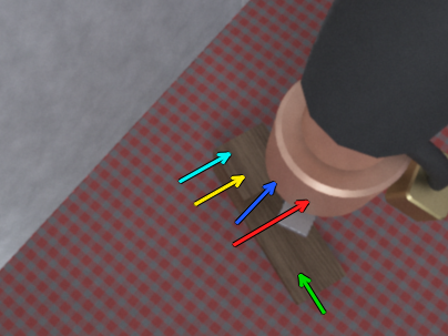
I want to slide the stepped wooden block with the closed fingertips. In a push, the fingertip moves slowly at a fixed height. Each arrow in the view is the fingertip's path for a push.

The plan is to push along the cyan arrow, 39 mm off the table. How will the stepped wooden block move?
It slides, and turns clockwise by about 15° (seen from above).
